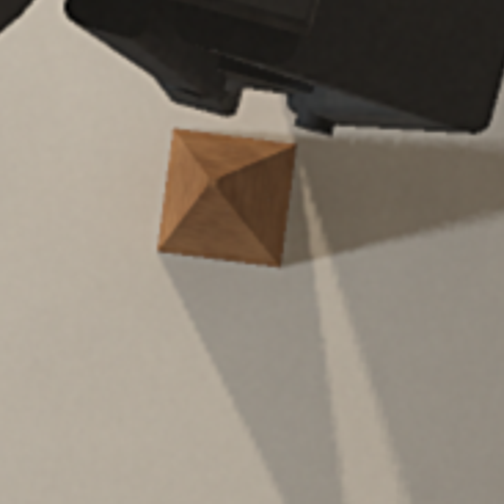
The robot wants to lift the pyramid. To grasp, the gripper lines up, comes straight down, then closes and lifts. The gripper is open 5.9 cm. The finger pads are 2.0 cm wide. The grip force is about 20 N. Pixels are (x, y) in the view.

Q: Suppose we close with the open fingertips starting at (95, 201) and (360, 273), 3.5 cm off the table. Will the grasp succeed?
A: Yes.
